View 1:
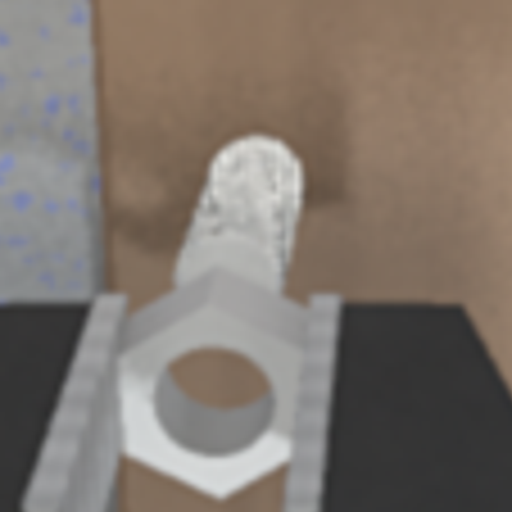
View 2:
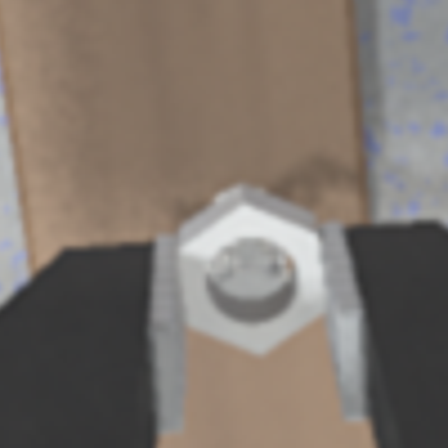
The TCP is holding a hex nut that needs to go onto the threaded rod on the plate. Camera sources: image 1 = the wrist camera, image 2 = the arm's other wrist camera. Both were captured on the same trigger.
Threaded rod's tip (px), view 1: x=228, y=284
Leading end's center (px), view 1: x=224, y=356
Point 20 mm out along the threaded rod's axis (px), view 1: x=180, y=457
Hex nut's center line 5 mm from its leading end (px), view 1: x=214, y=401
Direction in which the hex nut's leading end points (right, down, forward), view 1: [0.00, -0.25, 0.97]
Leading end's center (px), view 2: x=250, y=256
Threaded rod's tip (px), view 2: x=250, y=305
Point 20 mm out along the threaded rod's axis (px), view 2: x=260, y=433
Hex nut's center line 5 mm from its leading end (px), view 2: x=252, y=280
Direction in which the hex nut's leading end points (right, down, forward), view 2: [0.05, -0.33, 0.94]
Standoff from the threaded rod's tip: 0.0004 m
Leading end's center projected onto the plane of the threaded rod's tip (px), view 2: x=250, y=254
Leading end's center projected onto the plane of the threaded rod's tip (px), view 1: x=225, y=353

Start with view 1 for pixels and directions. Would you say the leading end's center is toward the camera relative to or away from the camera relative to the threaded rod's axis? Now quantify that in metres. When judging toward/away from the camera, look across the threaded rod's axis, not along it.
0.0039 m away

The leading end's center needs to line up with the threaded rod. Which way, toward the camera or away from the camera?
Toward

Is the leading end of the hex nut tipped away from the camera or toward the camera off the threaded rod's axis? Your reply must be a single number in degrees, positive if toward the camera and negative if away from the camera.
+3

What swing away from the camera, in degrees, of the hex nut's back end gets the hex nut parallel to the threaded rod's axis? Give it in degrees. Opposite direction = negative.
-3

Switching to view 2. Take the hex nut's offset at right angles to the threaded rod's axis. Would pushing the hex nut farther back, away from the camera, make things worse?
No
